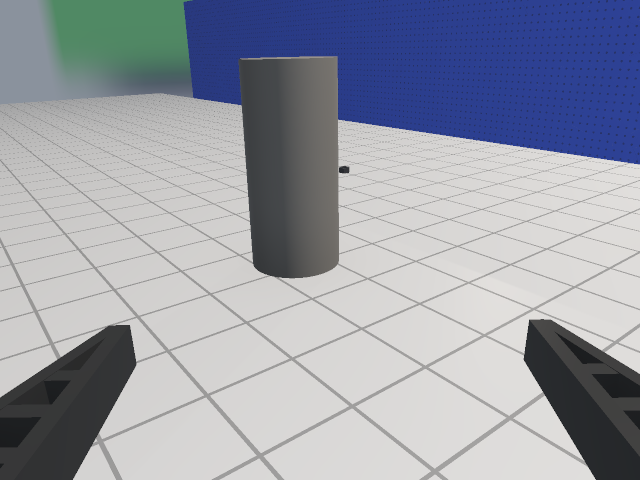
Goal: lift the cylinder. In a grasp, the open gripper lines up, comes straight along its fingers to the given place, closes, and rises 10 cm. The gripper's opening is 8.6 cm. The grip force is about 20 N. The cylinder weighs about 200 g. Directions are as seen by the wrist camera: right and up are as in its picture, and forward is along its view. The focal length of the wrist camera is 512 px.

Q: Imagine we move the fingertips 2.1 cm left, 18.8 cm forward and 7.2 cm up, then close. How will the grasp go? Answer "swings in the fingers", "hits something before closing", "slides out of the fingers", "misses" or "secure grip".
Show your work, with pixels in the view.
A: Open fingertips: (214, 157) and (360, 154)
Their height above the table: 5.7 cm
Way in: clear.
The fingers overlap it by 4.7 cm from their tips.
Width at the pads: 4.9 cm
Once gripped, the pads press on it head-on.
Weight: about 200 g
Center of mass: (292, 166)
The pads can hold that.
Answer: secure grip
